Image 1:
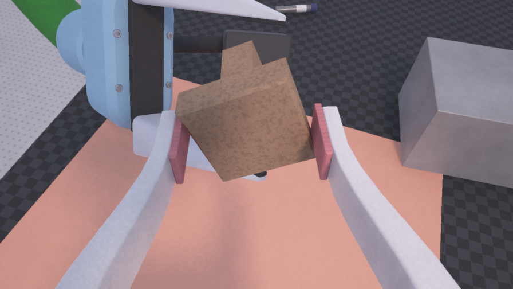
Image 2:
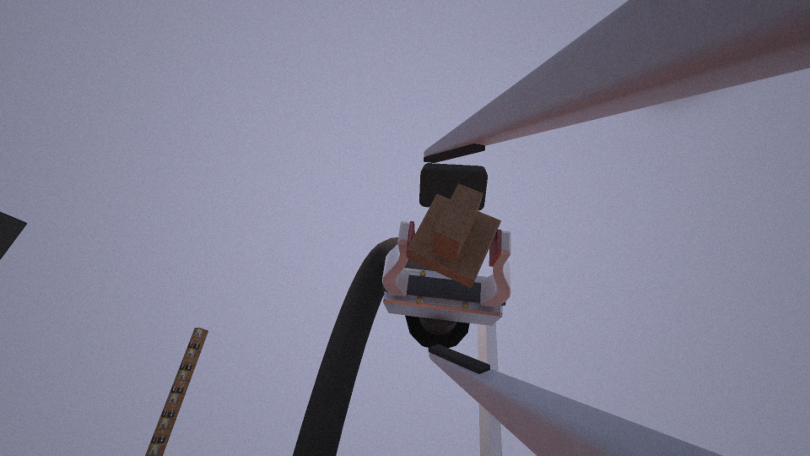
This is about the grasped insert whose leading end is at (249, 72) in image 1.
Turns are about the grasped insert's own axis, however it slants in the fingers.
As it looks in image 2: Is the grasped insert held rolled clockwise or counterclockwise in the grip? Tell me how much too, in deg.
20° clockwise
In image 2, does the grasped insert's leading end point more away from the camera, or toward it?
toward
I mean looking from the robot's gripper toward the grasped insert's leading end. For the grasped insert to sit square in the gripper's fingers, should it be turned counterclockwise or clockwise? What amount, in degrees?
20° clockwise
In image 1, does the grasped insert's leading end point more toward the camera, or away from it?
away
